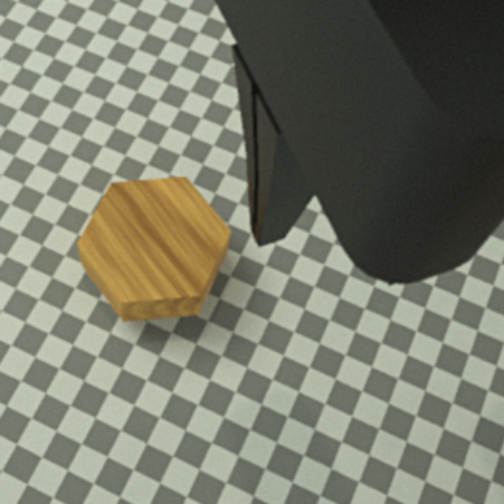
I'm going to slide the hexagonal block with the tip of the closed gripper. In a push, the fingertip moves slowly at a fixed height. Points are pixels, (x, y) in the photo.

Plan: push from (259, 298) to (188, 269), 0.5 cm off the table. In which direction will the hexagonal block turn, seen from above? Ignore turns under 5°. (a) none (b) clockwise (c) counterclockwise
a
